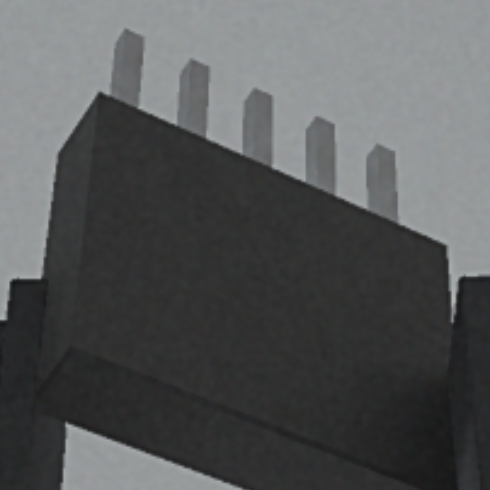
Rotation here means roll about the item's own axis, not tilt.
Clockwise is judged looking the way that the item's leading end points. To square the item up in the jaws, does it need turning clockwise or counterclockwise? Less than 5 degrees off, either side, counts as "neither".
counterclockwise
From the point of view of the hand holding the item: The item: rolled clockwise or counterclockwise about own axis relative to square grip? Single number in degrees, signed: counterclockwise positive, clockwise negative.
-30
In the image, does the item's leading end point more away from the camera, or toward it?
away
